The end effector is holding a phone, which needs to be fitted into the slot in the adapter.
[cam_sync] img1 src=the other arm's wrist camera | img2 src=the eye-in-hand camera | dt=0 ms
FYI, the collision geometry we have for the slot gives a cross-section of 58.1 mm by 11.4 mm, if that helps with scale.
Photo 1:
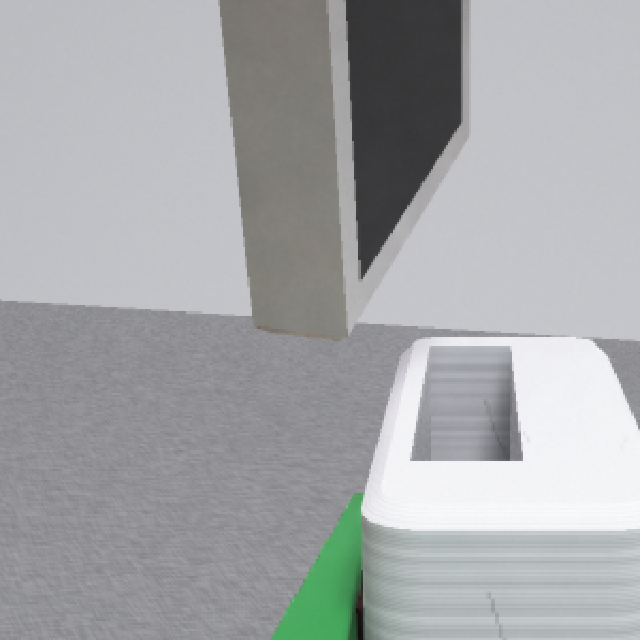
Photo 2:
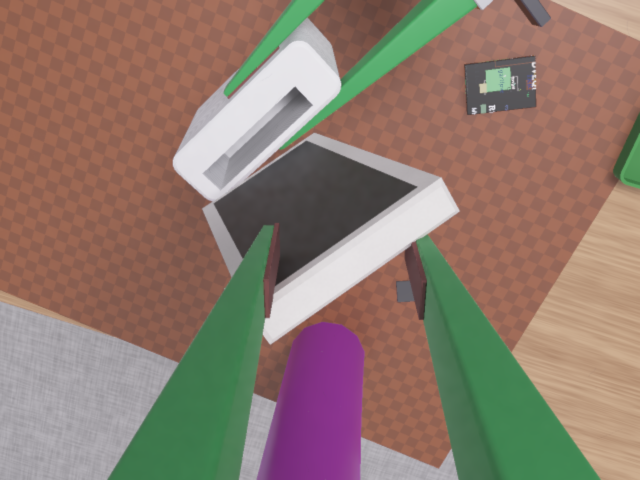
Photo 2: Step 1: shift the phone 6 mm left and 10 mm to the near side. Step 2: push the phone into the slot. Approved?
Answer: Not yet. Tilt the phone's rear end 11° left and 15° to the far side, pivoting on its leading end. Twist it 12° counterclockwise, as seen from its rear end. Then make that move, and push it straight in.
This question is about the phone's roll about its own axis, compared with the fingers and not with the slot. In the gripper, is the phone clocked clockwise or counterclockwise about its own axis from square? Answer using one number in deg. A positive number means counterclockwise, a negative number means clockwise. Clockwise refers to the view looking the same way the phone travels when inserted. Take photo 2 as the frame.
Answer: +32
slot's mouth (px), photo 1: (468, 393)
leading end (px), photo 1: (376, 228)
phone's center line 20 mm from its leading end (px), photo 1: (369, 60)
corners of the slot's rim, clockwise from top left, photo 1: (429, 345), (510, 345), (523, 460), (409, 460)
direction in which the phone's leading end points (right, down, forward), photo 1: [0.00, 0.80, 0.59]
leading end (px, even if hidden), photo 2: (264, 179)
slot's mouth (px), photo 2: (256, 140)
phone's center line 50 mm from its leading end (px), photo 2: (289, 201)
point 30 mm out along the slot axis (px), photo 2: (252, 164)
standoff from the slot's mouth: 19 mm
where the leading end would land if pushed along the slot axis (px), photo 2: (266, 163)
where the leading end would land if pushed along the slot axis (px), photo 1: (380, 385)
